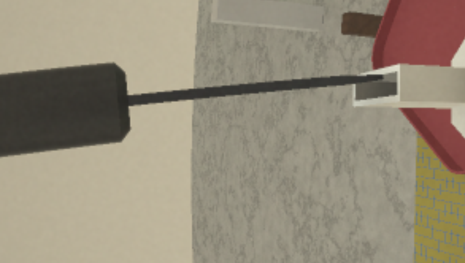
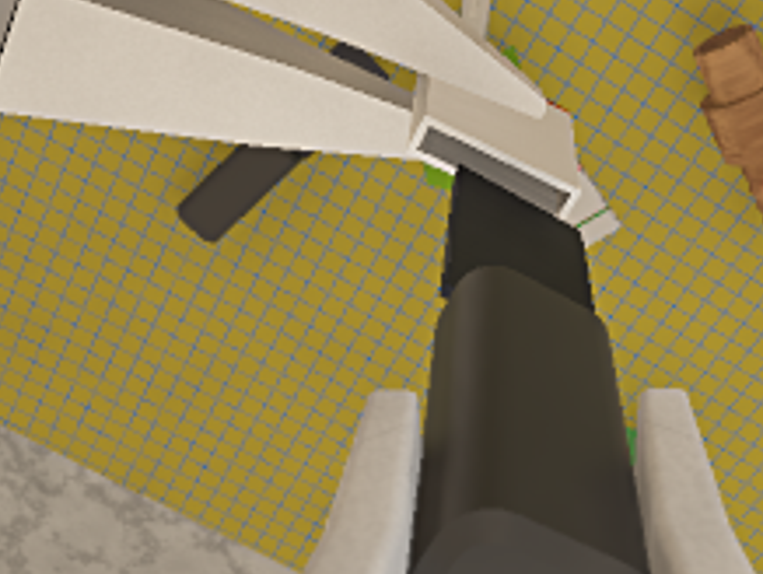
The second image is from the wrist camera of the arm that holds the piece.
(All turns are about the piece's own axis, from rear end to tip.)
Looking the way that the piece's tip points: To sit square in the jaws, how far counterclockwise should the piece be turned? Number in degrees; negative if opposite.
30.1
